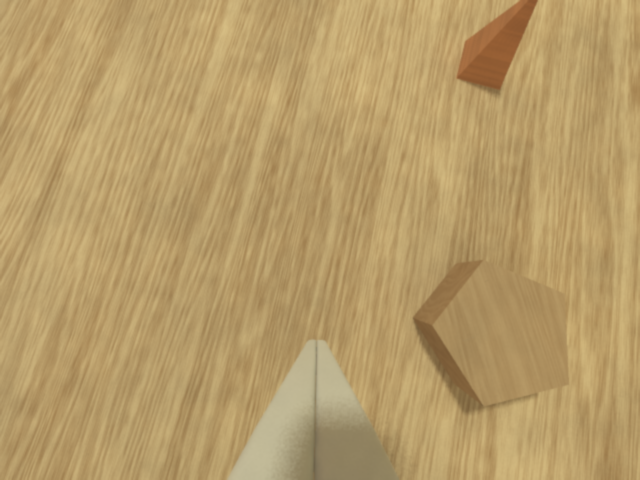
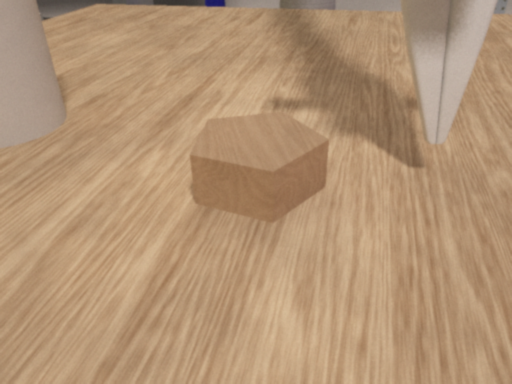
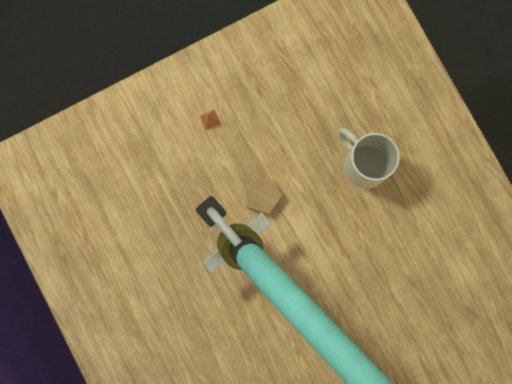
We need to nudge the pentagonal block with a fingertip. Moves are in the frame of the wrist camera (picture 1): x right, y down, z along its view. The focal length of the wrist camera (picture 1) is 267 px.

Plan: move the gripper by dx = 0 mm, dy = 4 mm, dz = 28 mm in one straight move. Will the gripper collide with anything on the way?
Yes.

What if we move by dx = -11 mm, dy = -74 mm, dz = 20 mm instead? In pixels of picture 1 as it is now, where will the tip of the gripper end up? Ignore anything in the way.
(298, 197)

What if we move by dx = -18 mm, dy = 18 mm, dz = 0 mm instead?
(280, 381)

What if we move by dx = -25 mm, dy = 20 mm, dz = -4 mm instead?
(263, 389)

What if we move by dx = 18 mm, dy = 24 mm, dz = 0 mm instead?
(353, 392)

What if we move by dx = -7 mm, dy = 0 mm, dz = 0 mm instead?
(302, 344)
